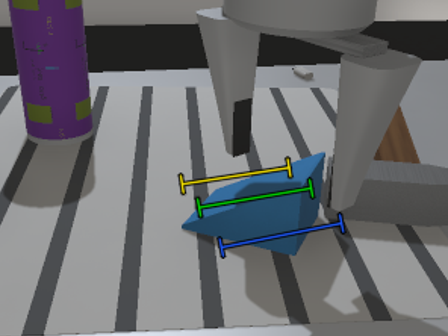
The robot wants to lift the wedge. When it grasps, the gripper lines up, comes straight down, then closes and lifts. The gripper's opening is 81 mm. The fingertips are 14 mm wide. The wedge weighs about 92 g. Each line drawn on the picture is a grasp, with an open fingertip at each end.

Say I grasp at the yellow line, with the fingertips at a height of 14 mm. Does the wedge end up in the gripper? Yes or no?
No
